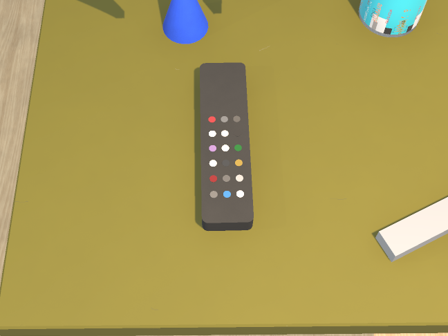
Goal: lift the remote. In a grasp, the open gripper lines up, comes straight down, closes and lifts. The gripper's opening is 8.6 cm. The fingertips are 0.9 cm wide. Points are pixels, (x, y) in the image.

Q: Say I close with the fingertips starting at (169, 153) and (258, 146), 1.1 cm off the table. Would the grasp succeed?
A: Yes.
